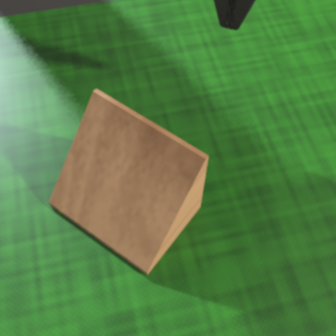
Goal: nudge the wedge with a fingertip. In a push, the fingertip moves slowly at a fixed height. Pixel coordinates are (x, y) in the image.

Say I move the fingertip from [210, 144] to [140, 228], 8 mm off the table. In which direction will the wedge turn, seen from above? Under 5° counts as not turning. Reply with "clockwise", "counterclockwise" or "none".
clockwise
